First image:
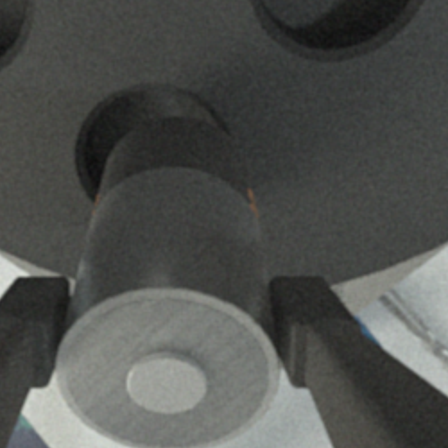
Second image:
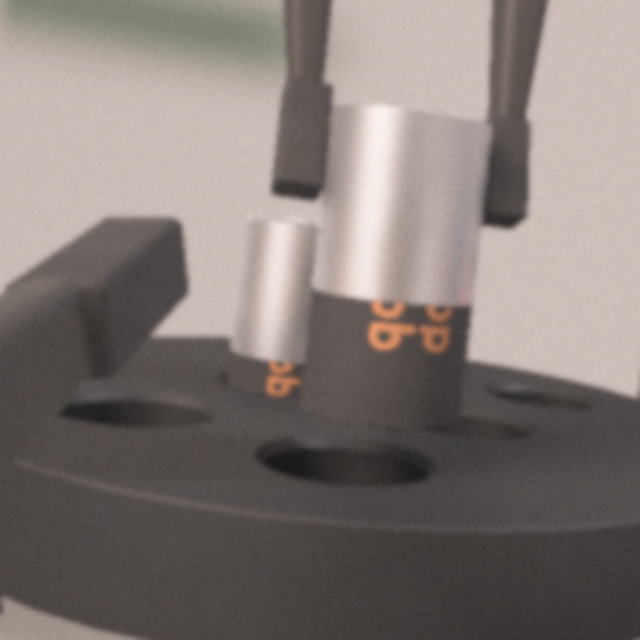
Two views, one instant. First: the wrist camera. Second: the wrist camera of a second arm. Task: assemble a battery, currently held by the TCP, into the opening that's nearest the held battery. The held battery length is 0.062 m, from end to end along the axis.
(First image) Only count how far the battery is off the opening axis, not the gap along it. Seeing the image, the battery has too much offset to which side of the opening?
The right

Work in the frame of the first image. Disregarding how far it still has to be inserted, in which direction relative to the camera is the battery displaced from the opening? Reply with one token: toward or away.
away

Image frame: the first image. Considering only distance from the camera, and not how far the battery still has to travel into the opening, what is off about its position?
It is too far from the camera
